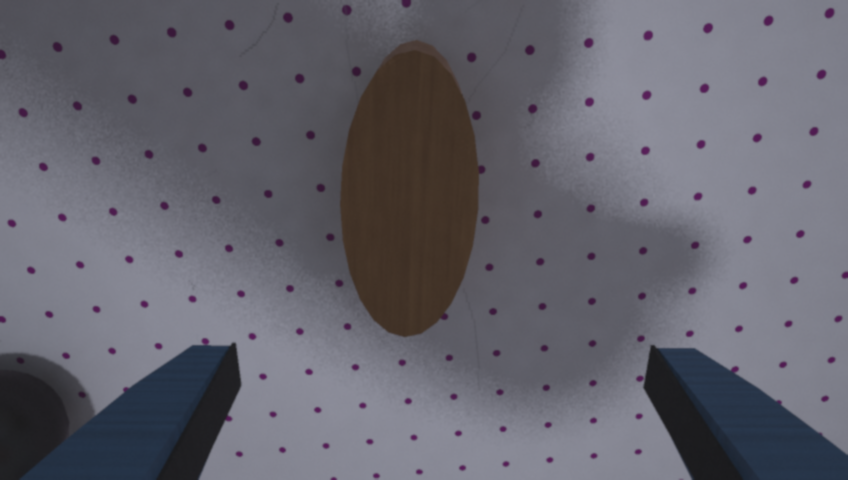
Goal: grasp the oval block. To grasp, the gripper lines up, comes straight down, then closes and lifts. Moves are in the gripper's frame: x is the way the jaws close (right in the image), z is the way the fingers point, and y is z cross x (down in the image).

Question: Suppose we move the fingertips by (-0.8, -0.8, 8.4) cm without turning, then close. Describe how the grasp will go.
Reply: It's held firmly, and lifts cleanly.

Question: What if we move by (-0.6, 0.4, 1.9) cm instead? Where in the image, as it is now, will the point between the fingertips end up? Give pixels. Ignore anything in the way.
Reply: (410, 328)

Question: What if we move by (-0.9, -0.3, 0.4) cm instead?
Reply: (395, 339)

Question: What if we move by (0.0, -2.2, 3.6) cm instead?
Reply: (440, 188)
